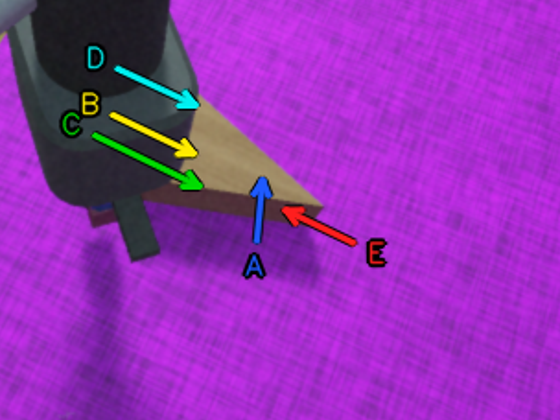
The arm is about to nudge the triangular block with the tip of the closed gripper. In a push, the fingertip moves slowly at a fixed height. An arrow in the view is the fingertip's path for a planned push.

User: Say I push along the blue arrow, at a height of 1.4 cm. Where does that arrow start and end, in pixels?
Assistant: From [256, 241] to [262, 180]

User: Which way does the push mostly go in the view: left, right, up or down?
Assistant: up

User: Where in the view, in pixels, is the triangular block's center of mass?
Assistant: [209, 165]

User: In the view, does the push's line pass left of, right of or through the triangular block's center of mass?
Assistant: Right of it

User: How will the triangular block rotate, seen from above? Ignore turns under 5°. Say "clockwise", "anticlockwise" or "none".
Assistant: anticlockwise
